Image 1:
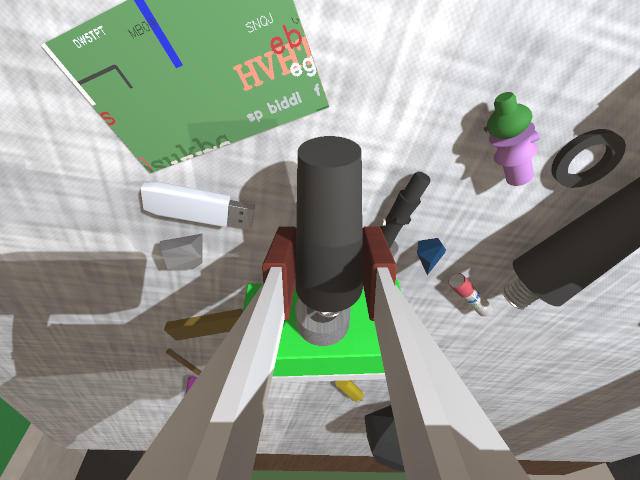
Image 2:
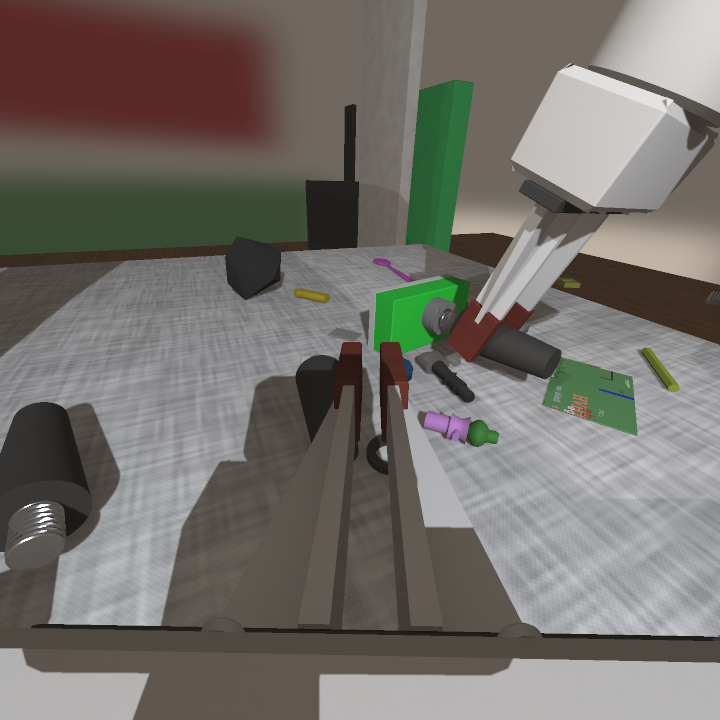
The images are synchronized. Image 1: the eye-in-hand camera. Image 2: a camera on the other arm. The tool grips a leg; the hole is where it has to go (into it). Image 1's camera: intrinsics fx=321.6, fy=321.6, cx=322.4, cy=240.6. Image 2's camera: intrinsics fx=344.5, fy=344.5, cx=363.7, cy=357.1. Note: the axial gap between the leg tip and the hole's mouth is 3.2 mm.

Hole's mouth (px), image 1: (322, 308)
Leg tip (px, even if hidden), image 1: (329, 305)
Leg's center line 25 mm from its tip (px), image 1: (329, 274)
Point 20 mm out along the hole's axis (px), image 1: (322, 284)
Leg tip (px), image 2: (445, 320)
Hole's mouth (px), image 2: (445, 318)
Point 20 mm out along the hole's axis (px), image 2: (464, 326)
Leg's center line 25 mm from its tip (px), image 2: (470, 330)
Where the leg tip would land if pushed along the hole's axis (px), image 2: (442, 319)
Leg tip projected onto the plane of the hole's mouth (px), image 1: (329, 308)
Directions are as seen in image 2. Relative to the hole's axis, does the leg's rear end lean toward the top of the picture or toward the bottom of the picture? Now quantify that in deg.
0°
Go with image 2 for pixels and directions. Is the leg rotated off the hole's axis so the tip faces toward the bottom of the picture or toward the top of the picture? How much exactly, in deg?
0°
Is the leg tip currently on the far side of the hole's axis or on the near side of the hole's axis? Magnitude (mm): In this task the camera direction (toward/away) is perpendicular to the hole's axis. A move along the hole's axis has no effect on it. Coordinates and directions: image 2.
3.1 mm to the near side
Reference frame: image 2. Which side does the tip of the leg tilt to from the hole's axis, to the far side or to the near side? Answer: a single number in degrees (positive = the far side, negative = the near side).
0
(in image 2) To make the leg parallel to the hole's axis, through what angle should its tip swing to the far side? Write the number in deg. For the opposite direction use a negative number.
0
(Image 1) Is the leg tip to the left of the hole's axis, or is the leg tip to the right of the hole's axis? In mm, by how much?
3.3 mm right
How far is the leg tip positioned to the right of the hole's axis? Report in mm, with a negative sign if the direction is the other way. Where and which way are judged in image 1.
3.3
